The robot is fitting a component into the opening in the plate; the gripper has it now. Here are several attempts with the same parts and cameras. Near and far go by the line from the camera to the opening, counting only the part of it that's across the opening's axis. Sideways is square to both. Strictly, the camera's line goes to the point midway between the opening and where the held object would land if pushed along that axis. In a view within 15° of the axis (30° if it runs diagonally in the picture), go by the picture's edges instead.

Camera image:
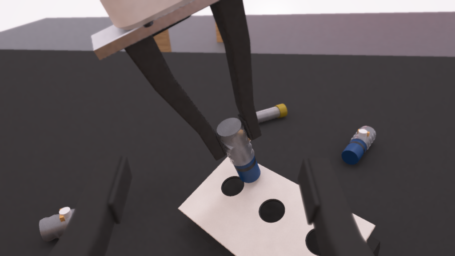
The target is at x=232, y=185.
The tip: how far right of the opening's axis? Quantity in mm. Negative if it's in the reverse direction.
16.2
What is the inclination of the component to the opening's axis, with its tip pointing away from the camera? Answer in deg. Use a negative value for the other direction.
-2
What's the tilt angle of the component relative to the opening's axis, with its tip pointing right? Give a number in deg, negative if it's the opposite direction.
1
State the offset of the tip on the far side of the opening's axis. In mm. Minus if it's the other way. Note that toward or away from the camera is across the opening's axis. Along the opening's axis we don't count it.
1.1
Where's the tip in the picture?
x=250, y=174
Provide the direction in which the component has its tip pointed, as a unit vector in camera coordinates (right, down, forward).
[0.32, 0.70, 0.64]

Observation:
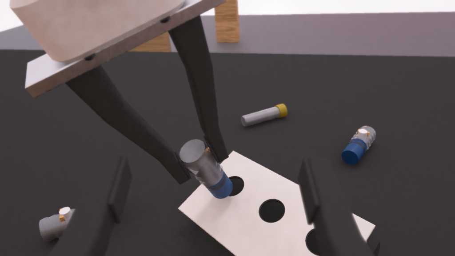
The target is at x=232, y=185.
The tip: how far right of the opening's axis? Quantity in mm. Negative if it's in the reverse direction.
-7.7
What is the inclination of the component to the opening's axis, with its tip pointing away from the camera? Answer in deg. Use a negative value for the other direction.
5
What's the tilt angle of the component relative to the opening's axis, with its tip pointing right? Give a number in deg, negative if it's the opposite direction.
6
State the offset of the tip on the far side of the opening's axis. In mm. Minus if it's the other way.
-4.7
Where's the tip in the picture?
x=222, y=188
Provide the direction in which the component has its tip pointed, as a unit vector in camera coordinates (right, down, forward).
[0.35, 0.59, 0.73]

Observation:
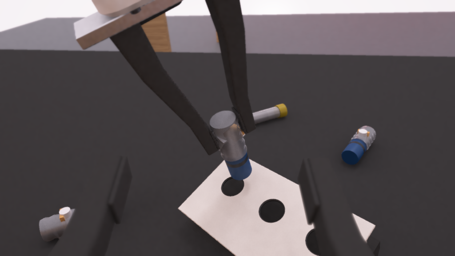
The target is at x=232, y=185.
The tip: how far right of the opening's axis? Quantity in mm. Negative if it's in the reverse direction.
10.6
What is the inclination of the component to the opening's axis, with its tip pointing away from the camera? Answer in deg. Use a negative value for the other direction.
-1
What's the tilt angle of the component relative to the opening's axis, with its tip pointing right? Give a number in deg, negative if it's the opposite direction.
-3
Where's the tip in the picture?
x=241, y=171
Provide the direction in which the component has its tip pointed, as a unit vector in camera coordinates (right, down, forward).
[0.25, 0.72, 0.64]

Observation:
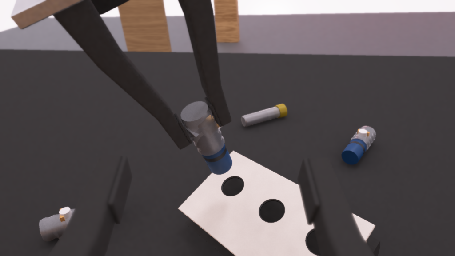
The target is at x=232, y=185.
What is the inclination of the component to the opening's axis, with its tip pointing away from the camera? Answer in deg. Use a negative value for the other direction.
0
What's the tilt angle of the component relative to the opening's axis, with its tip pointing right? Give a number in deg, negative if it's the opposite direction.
0
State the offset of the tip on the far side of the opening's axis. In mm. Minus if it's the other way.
-3.5
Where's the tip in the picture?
x=221, y=165
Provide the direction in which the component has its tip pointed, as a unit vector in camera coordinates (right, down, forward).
[0.29, 0.69, 0.67]

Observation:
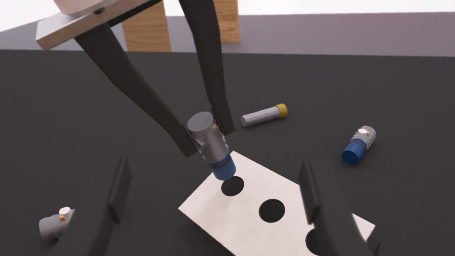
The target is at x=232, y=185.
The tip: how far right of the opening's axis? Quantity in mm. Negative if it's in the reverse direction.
0.0
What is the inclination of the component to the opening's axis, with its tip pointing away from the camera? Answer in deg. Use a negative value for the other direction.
0
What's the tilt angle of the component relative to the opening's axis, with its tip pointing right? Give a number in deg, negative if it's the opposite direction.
0
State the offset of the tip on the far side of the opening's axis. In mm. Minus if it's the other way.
0.0
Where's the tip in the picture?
x=225, y=171
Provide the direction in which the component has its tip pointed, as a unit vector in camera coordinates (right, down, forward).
[0.29, 0.69, 0.67]

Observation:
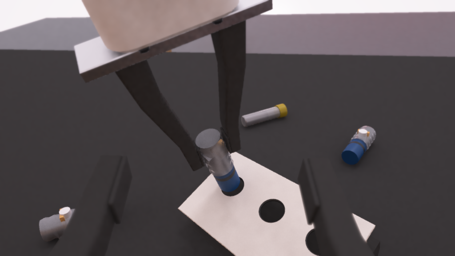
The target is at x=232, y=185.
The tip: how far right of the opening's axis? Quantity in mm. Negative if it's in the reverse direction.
-0.9
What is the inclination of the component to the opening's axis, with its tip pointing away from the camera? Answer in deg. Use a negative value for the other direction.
1
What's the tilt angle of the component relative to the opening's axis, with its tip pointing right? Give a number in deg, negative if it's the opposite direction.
0
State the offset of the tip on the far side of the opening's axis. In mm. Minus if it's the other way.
1.9
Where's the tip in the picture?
x=229, y=183
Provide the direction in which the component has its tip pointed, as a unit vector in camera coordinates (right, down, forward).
[0.28, 0.68, 0.68]

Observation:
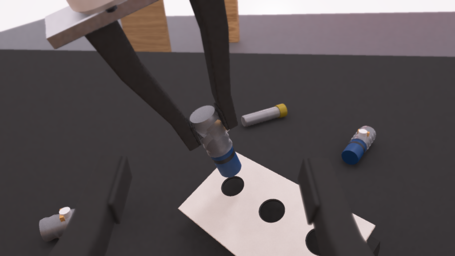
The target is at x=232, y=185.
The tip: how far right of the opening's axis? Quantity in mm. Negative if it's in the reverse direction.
4.5
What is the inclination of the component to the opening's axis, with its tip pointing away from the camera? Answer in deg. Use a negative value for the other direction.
-7
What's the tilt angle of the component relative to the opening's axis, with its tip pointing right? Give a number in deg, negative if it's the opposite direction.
2
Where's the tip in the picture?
x=231, y=169
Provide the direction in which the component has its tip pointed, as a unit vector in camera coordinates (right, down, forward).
[0.35, 0.74, 0.57]
